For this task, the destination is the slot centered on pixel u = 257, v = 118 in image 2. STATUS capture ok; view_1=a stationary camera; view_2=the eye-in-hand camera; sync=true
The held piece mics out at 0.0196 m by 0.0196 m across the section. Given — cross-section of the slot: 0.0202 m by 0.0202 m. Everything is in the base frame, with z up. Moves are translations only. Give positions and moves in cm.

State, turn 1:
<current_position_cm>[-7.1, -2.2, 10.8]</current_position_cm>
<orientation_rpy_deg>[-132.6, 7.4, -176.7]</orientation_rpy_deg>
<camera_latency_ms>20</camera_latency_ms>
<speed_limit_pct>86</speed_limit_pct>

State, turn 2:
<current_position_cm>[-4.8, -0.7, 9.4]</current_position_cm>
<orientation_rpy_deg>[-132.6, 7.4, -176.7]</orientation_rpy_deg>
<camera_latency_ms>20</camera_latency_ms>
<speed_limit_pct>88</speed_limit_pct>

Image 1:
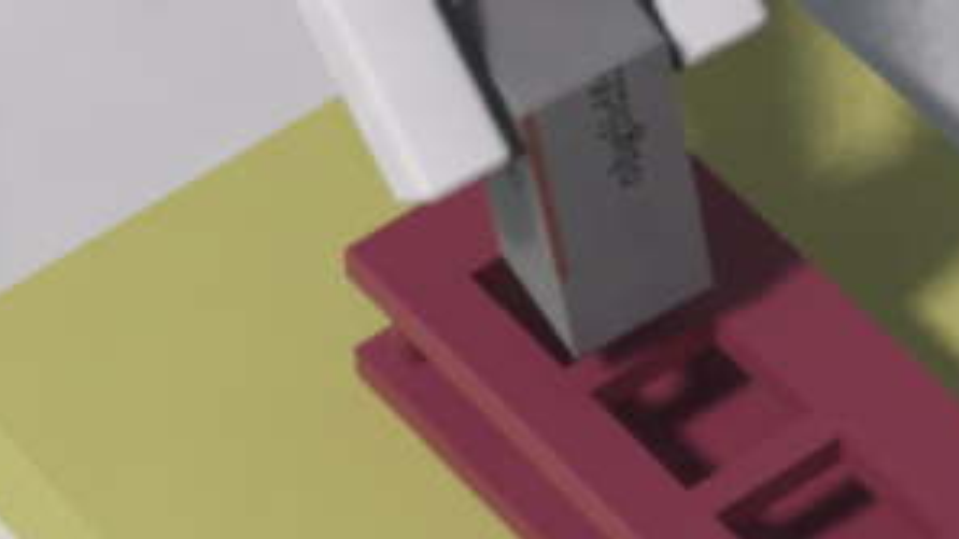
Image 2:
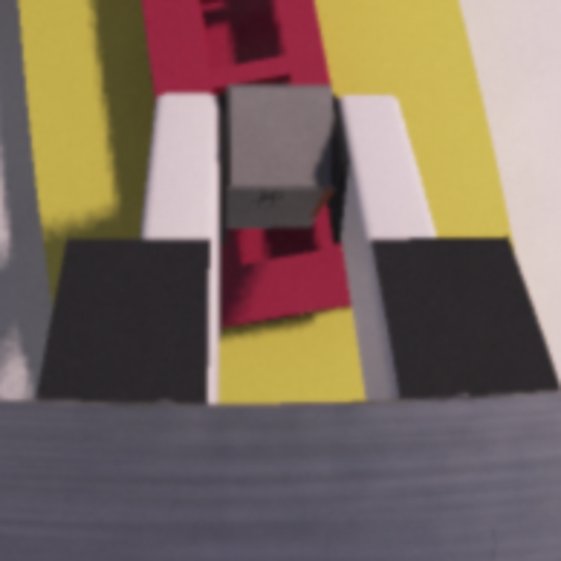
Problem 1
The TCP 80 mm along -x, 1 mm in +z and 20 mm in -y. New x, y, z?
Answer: [-12.8, -2.7, 9.5]
